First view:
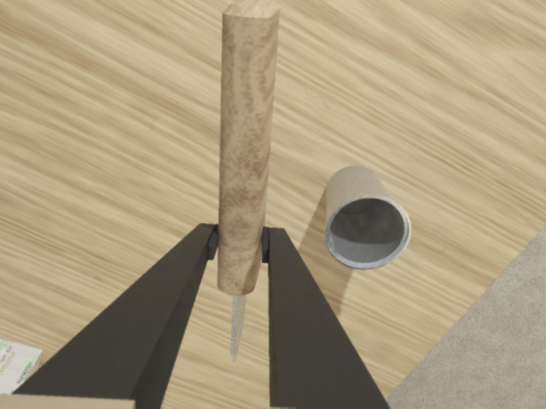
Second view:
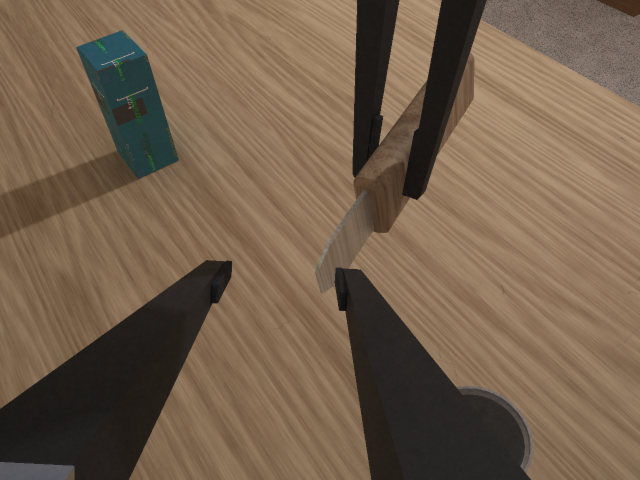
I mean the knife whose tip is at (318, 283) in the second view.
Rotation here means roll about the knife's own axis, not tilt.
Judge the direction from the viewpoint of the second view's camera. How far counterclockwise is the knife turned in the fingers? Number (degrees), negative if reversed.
7
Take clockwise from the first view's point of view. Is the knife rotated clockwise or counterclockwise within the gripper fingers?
Clockwise
